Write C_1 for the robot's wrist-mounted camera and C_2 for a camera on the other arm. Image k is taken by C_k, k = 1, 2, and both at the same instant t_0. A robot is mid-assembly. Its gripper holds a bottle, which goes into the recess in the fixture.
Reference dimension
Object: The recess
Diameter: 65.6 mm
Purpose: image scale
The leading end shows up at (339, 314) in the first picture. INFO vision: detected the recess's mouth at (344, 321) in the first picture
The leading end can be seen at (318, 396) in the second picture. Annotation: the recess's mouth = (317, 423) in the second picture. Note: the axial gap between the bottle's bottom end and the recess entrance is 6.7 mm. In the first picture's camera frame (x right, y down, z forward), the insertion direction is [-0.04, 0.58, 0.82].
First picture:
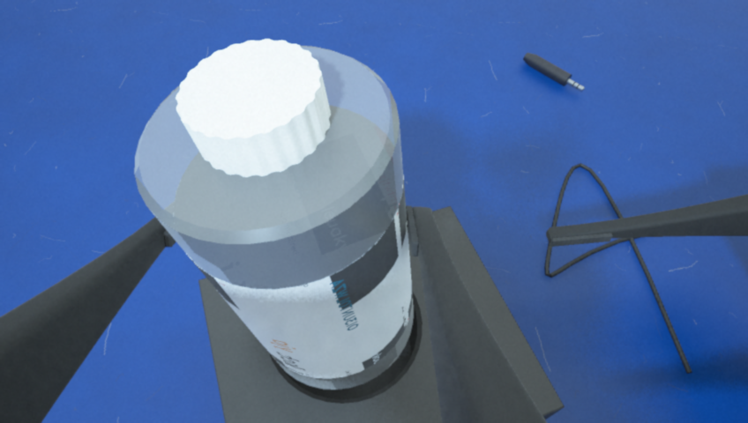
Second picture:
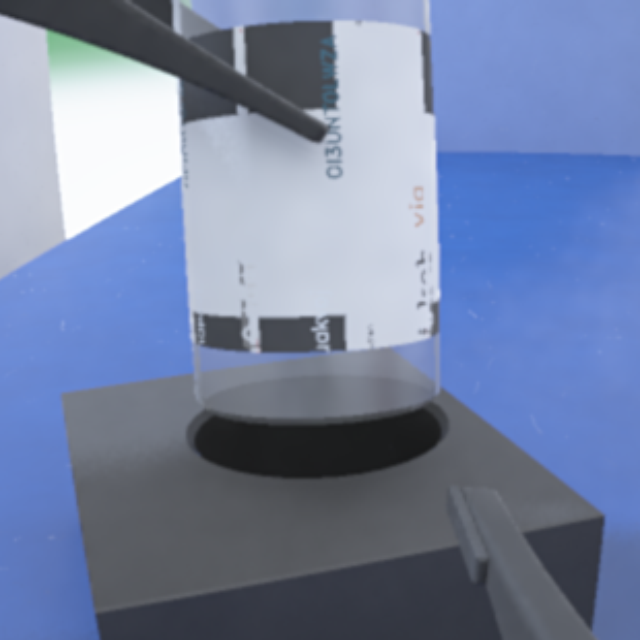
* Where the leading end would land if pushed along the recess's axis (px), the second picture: (319, 420)
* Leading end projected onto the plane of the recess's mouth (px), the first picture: (339, 320)
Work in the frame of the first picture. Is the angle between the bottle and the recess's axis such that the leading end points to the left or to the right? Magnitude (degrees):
8° right
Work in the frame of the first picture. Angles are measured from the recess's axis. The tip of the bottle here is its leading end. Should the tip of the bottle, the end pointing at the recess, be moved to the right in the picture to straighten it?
No
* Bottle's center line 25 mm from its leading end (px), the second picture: (314, 302)
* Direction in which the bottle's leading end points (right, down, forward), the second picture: [0.04, 0.95, 0.31]
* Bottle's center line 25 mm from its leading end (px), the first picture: (329, 289)
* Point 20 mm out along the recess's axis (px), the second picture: (313, 350)
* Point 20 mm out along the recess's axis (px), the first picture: (343, 302)
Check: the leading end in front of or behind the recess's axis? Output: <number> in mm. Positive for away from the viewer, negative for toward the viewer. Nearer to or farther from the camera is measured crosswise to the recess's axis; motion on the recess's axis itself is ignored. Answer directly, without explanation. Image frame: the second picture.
2.0
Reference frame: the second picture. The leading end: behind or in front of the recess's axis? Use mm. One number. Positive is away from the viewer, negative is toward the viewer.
2.0
